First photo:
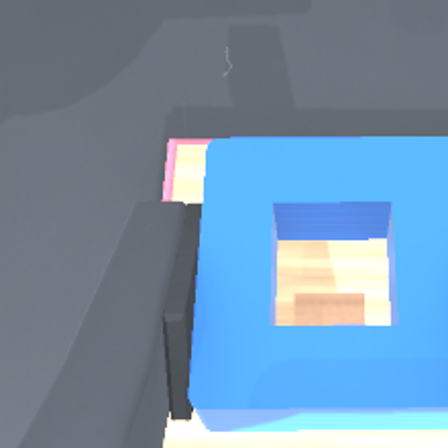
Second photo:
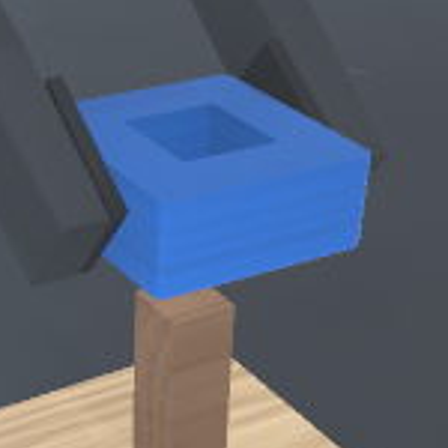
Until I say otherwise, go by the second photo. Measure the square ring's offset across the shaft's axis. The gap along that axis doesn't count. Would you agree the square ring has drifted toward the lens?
Yes

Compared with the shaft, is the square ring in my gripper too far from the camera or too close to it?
It's too close to the camera.

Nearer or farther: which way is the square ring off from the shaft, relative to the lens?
Nearer

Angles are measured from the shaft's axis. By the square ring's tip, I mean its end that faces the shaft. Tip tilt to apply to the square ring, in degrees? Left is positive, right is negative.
-2°

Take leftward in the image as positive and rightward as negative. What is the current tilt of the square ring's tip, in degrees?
2°
